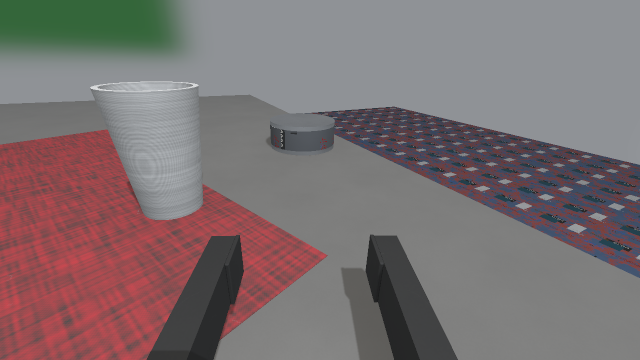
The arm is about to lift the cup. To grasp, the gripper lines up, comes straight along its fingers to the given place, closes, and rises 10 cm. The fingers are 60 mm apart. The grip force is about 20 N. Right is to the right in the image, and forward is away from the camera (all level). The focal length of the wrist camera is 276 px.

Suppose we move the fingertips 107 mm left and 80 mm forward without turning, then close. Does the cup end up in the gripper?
Yes

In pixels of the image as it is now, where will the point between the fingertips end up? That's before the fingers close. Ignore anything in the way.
(165, 178)

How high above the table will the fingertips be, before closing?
26 mm
